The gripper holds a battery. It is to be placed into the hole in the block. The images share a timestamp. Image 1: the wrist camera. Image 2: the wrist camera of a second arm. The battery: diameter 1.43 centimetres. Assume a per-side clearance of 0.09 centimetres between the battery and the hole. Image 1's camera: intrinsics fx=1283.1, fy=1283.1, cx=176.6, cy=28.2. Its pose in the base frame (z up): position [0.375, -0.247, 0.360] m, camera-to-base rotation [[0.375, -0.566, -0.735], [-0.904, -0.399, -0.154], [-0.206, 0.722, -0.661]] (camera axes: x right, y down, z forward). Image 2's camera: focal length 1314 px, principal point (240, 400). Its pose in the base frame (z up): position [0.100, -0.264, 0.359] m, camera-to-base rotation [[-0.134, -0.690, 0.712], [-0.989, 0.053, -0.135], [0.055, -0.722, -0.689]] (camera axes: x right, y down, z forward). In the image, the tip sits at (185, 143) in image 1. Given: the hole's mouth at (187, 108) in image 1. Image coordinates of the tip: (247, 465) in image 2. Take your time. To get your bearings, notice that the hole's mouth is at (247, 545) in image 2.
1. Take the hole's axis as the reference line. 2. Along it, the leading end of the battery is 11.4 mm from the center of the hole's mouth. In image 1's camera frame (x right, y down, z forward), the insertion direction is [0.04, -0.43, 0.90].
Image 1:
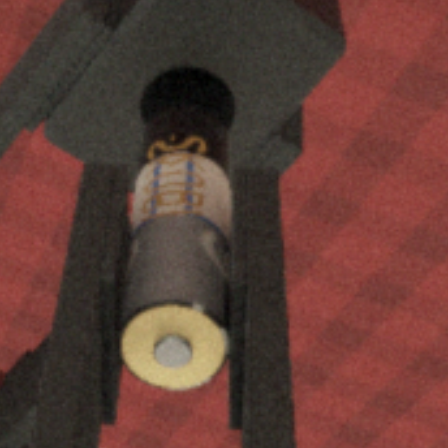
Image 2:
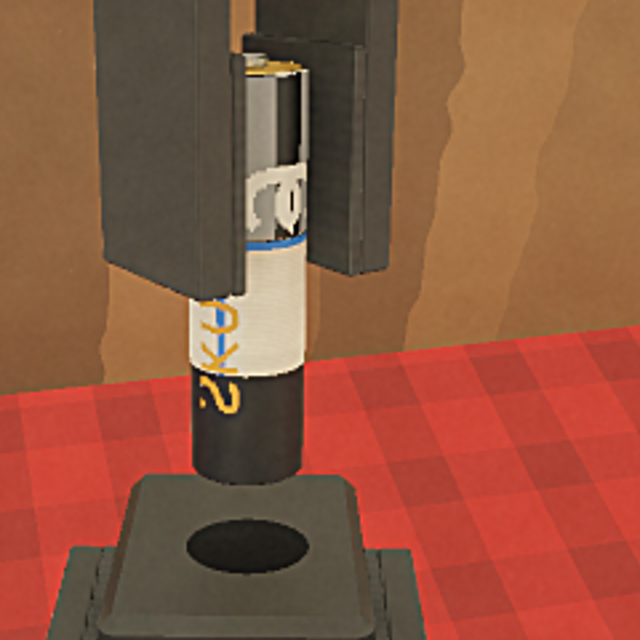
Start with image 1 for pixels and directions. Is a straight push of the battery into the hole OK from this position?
Yes. It's lined up and straight, so slide it straight in.
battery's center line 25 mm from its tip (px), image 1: (180, 233)
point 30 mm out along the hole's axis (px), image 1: (181, 208)
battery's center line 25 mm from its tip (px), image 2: (247, 276)
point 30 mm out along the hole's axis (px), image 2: (247, 326)
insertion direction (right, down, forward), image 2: [0.00, 0.94, 0.34]
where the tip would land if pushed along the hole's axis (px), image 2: (247, 545)
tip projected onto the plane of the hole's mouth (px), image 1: (187, 108)
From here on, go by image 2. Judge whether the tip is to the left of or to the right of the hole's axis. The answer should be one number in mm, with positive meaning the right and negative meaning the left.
0.0
